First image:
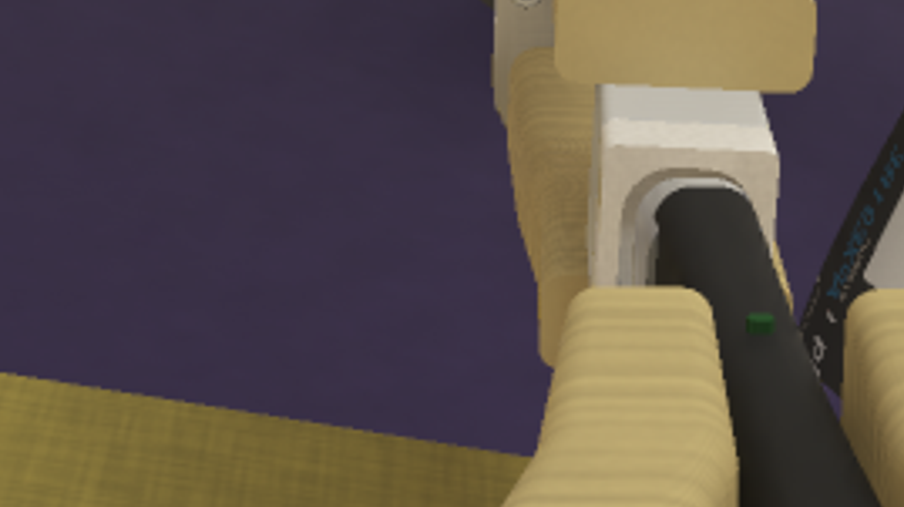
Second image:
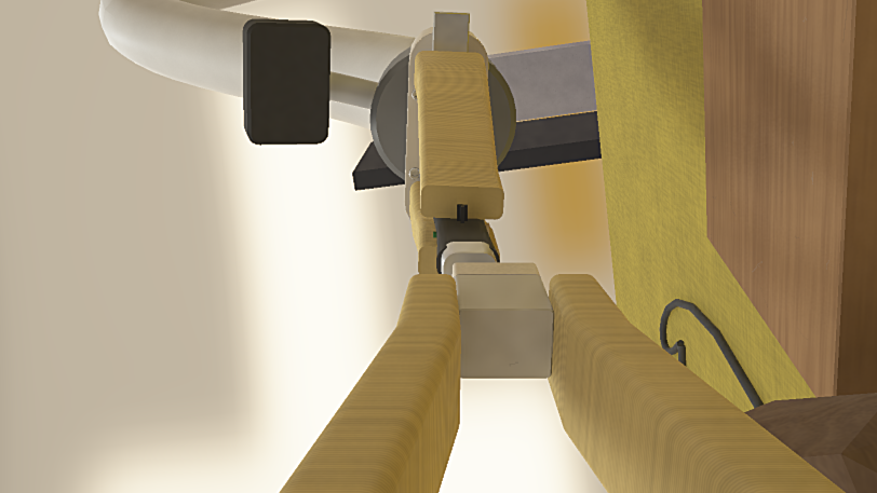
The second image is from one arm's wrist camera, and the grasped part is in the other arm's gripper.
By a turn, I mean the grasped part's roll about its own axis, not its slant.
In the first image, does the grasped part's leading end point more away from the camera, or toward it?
away
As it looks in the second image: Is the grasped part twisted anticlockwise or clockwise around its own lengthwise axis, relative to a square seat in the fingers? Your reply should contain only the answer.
anticlockwise
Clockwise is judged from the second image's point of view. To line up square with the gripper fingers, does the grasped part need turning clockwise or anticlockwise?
clockwise
